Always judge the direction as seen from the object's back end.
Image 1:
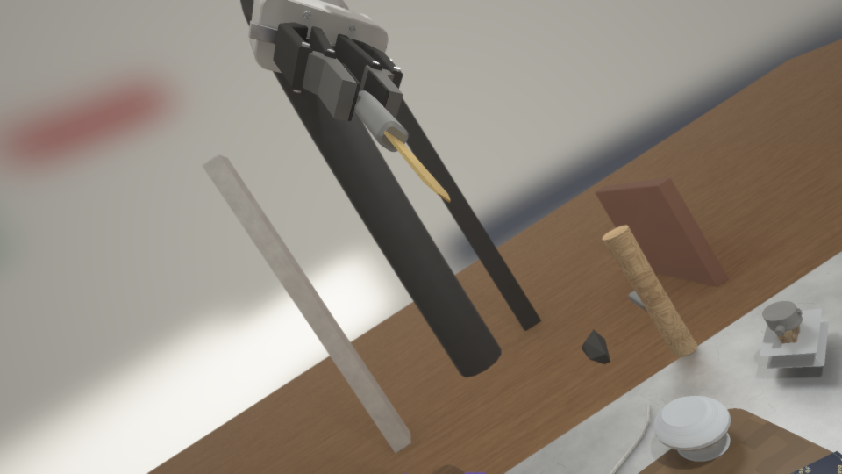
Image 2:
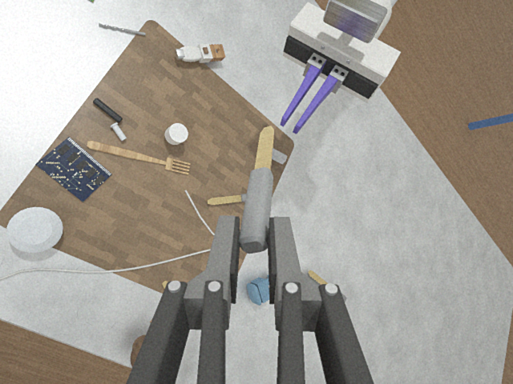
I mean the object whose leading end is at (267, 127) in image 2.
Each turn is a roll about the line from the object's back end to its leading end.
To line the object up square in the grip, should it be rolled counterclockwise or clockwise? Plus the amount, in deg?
Clockwise, 22°
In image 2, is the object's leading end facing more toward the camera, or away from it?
Away
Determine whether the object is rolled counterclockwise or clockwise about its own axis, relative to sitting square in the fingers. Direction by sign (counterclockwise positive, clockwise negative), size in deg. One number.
+22
